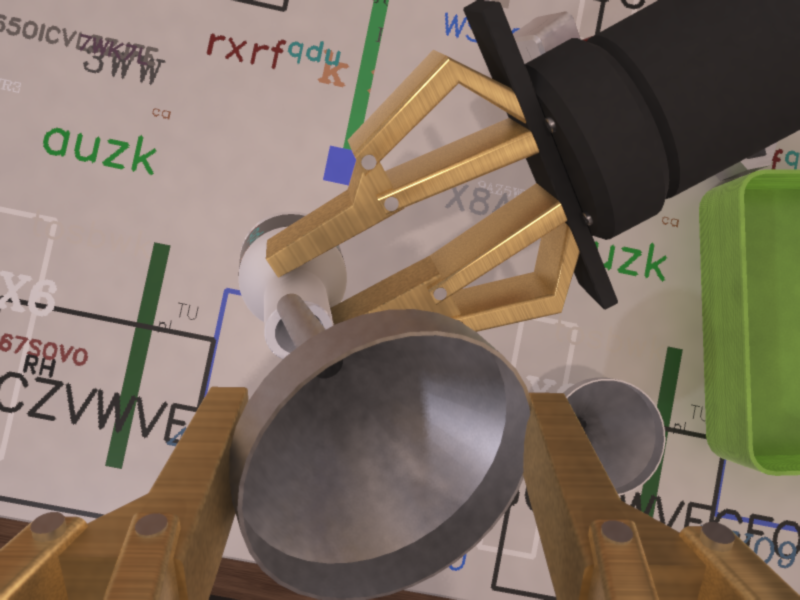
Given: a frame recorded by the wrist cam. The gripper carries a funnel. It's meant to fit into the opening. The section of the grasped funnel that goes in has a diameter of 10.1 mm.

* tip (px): [290, 306]
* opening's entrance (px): [299, 332]
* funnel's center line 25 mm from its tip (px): [313, 342]
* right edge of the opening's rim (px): [324, 330]
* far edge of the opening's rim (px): [302, 354]
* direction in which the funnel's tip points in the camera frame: [-0.39, -0.38, 0.84]
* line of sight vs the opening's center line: 27 deg
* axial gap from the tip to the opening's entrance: 4 mm
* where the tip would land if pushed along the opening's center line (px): [289, 300]
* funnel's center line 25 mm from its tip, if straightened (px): [294, 345]
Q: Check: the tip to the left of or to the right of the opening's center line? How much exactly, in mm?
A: 2 mm left
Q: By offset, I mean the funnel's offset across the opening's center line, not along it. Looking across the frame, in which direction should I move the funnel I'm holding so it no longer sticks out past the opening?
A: To the right.
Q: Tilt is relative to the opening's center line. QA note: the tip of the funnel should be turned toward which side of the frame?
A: Right
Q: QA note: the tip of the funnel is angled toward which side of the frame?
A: Left
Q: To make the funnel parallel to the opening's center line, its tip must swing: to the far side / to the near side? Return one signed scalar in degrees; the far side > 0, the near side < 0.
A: +1
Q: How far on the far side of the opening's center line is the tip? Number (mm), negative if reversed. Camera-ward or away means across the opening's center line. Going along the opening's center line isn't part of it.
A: -11
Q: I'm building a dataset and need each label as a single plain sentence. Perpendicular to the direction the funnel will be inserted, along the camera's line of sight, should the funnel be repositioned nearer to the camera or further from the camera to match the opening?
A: It should be repositioned further from the camera.
